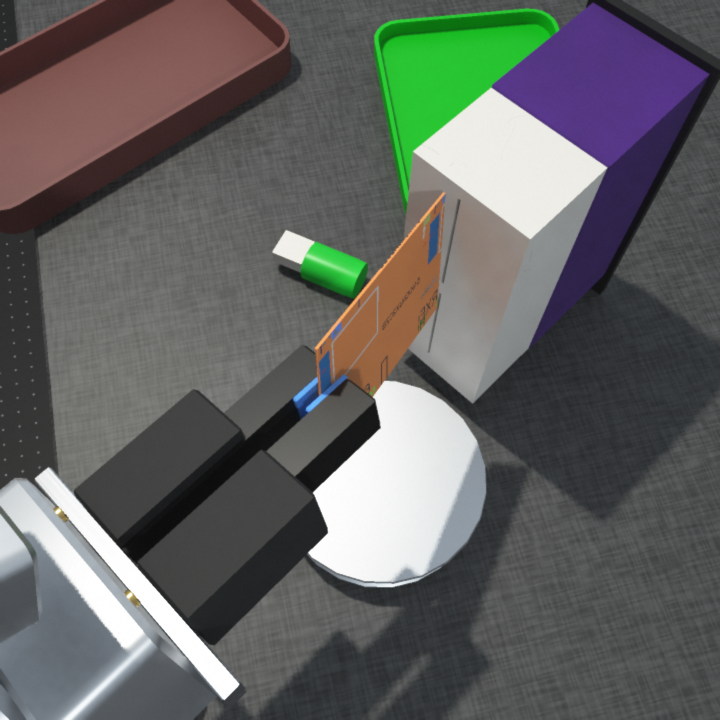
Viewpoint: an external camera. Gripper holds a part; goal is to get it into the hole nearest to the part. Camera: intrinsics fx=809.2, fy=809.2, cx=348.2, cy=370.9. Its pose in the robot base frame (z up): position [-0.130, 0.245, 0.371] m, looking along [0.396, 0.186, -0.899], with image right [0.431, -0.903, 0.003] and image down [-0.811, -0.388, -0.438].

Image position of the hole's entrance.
x=450, y=244

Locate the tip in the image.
x=440, y=253

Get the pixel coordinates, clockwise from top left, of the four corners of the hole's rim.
x=457, y=200, x=460, y=202, x=443, y=282, x=441, y=281

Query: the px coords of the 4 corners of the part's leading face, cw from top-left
x=443, y=195, x=445, y=196, x=437, y=304, x=435, y=304

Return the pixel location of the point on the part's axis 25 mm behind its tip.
x=409, y=293

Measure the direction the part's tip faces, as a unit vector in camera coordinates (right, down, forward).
[0.50, -0.65, 0.58]

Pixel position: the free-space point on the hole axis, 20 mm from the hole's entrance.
x=414, y=276

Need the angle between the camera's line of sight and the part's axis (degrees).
44

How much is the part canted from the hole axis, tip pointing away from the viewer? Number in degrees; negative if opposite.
18

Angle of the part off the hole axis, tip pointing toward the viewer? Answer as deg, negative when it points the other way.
-18

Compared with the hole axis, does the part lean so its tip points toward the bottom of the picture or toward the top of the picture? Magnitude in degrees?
8 degrees up

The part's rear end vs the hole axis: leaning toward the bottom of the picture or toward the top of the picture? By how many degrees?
8 degrees down

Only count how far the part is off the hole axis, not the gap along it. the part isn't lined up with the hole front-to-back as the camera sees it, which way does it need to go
back, away from the camera

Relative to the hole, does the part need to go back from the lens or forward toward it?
Back from the lens, 1.7 mm.

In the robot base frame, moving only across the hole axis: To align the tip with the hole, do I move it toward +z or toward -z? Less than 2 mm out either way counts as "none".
none

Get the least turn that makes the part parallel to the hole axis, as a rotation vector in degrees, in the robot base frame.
[-5, -13, -14]

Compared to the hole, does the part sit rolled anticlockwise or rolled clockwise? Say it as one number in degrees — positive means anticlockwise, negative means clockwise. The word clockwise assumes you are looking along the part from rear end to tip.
12

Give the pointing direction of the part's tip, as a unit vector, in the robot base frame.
[0.97, -0.09, -0.24]
